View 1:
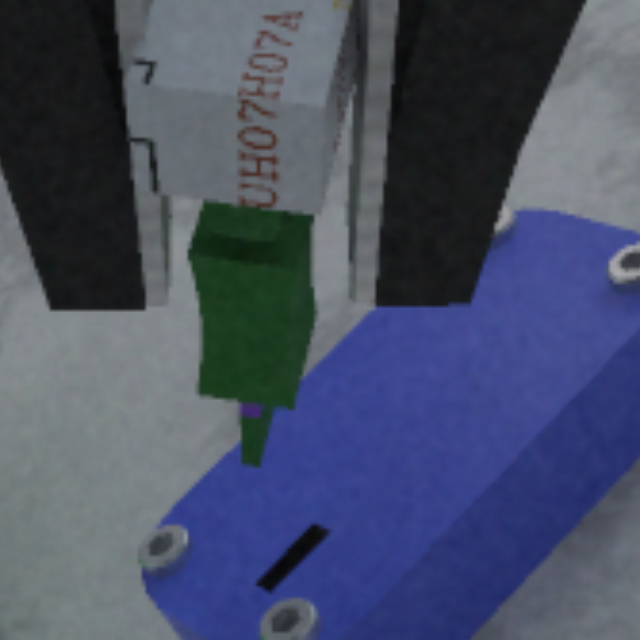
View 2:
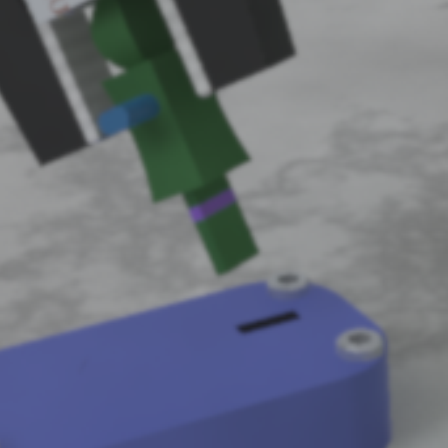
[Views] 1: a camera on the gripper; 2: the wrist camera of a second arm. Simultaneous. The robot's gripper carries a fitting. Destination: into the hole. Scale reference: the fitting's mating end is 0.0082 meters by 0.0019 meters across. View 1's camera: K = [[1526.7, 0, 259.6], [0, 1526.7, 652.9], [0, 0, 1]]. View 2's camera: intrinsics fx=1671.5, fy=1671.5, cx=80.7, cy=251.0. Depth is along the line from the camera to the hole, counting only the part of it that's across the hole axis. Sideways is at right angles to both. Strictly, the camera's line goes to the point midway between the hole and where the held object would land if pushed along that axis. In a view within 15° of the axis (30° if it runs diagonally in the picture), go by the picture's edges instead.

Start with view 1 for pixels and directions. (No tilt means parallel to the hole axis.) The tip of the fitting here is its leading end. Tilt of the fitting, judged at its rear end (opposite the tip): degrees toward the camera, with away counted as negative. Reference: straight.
18.7°
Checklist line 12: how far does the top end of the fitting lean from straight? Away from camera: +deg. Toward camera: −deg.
-18.7°
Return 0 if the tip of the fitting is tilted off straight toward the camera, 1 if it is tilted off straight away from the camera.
1
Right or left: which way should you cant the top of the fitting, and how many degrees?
Left, 17.9 degrees
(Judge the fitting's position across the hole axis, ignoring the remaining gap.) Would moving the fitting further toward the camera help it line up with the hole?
Yes
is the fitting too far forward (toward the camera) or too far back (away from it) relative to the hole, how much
too far back, 5.2 mm
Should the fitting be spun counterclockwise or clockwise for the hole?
Clockwise
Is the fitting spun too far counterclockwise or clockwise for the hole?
Counterclockwise
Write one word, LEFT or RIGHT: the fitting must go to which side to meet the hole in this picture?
LEFT
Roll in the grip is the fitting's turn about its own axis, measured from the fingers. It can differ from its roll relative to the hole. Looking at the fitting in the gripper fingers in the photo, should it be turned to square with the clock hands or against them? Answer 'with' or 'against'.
against
